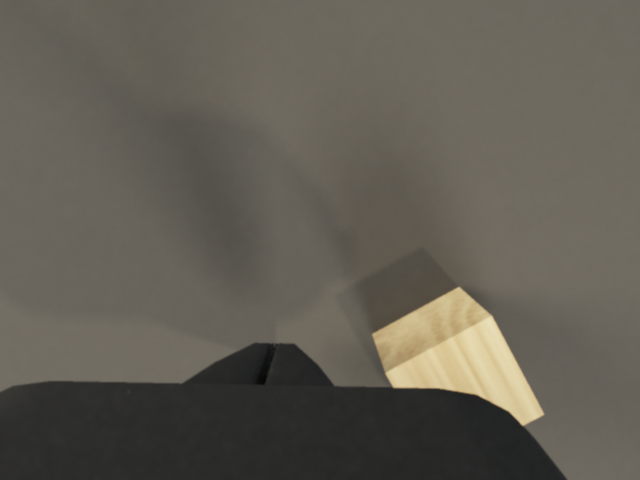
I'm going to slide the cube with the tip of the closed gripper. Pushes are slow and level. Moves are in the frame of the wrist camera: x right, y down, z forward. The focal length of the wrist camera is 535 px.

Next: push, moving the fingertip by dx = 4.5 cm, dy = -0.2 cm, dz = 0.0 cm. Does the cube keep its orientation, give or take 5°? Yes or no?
No
